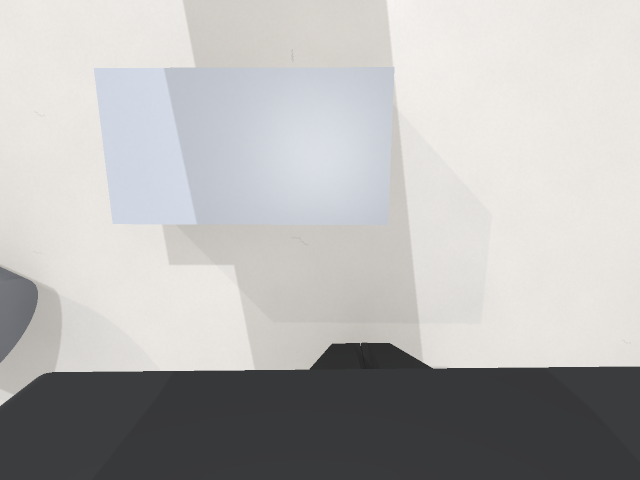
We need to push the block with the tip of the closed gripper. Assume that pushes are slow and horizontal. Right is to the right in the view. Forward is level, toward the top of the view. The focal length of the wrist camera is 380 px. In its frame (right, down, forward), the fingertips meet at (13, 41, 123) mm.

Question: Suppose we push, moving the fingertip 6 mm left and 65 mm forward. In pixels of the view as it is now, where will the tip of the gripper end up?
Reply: (345, 159)

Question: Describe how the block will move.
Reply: It slides, and turns counterclockwise by about 35° (seen from above).
